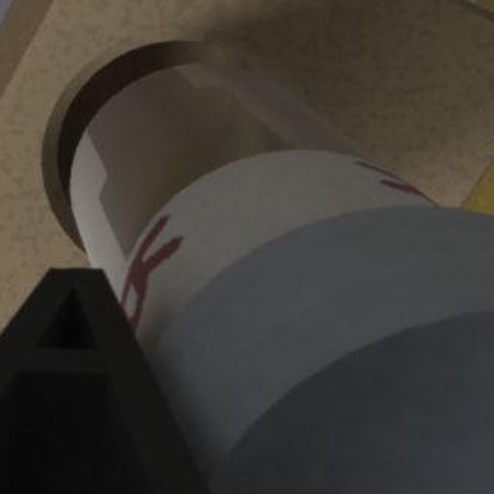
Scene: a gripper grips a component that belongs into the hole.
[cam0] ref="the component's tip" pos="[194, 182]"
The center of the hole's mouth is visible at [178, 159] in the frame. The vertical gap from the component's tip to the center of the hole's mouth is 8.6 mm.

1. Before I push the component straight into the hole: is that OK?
Yes. It's lined up and straight, so guide it straight in.
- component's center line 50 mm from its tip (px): [369, 420]
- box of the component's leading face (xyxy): [82, 74, 309, 285]
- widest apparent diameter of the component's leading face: 229 px
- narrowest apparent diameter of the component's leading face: 209 px
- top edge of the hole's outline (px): [186, 43]
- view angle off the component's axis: 22°
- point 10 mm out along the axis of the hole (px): [198, 186]
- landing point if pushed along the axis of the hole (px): [177, 159]
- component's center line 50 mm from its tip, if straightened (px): [369, 420]
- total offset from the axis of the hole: 0.000 m
